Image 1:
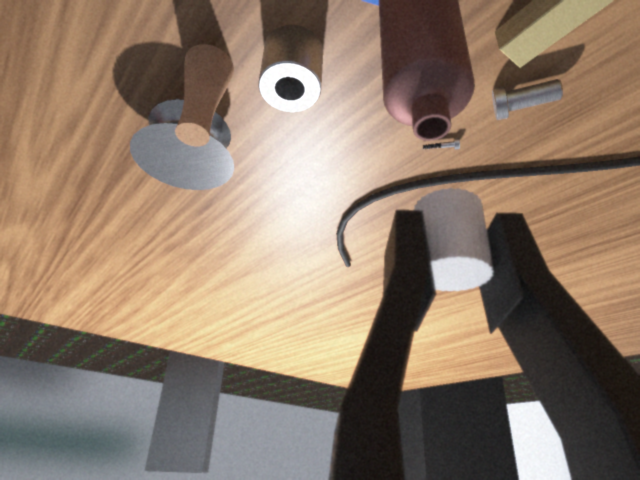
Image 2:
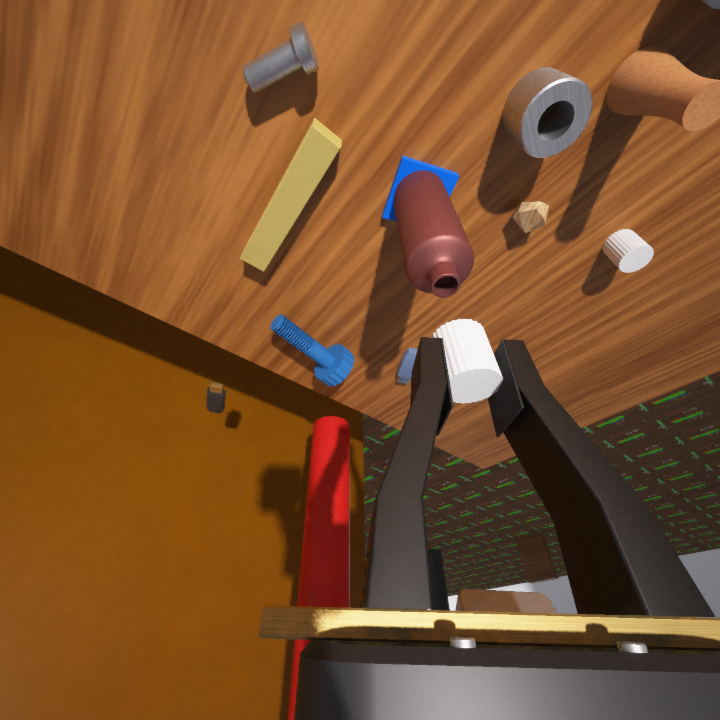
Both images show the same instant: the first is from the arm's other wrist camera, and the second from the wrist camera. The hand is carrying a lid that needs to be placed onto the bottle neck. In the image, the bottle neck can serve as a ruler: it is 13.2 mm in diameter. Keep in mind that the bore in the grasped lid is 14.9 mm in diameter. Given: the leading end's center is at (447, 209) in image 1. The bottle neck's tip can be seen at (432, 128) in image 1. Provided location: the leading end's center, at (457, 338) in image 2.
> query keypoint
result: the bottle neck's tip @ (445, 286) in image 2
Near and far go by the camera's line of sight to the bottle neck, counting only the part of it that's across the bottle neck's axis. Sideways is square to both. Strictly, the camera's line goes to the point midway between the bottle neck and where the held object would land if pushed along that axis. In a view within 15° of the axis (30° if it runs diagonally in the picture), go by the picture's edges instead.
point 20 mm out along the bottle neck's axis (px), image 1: (437, 173)
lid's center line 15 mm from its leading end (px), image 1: (451, 250)
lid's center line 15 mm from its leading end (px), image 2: (466, 368)
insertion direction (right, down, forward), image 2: [0.00, -0.74, 0.68]
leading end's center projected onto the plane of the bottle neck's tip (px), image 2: (442, 286)
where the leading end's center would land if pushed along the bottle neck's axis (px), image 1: (436, 128)

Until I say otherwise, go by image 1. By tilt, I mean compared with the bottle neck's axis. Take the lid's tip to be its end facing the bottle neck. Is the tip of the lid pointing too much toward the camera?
No

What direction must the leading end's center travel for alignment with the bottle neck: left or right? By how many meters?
0.0016 m left

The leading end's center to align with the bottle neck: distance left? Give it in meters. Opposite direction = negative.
0.0016
